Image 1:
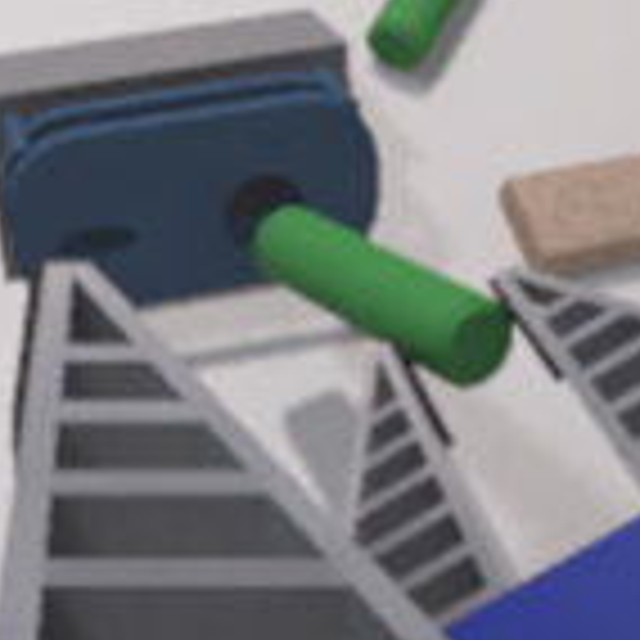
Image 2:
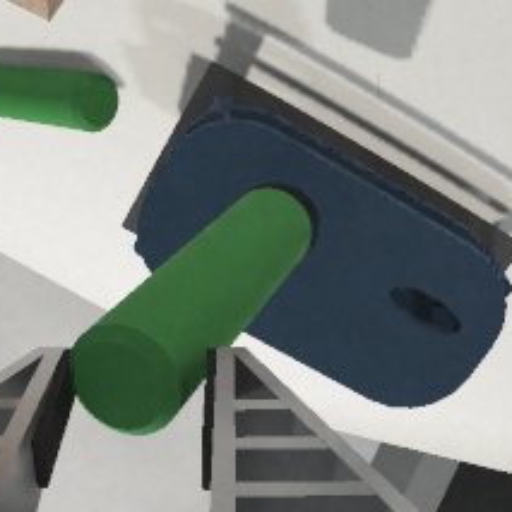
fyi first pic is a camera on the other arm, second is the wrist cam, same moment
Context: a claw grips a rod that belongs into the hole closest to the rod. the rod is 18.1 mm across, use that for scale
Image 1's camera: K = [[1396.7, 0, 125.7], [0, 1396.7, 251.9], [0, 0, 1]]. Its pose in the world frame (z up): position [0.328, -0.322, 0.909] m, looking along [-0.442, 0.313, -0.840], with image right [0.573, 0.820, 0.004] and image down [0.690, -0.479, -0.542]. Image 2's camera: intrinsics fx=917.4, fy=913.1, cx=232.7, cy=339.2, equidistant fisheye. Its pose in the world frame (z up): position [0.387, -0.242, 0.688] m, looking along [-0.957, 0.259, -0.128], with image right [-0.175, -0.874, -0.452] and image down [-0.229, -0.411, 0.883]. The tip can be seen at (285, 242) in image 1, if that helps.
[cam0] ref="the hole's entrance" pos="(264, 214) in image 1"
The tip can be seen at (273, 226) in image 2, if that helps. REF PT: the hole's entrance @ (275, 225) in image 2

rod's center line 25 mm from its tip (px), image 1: (339, 271)
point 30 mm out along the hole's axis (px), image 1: (299, 266)
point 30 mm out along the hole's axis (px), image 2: (269, 273)
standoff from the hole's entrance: 11.1 mm
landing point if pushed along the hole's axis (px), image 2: (275, 210)
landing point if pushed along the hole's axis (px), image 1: (272, 224)
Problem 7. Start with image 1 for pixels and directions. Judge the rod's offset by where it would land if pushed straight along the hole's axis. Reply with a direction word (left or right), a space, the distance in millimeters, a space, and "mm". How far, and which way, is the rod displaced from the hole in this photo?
right 2.1 mm
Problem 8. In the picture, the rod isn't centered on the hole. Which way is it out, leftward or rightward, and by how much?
Rightward, 2.1 mm
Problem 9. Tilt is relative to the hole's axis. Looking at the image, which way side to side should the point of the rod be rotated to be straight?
Right
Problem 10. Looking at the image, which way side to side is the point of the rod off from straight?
Left
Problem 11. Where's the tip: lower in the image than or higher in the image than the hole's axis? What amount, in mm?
2.8 mm lower
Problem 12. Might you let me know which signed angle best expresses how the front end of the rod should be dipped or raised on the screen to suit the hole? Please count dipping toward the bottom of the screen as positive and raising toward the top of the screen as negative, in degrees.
-8.2°
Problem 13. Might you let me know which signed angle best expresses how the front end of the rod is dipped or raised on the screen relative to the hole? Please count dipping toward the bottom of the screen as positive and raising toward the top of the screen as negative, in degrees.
+8.2°
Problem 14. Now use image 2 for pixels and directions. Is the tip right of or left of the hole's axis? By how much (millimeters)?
0.5 mm left
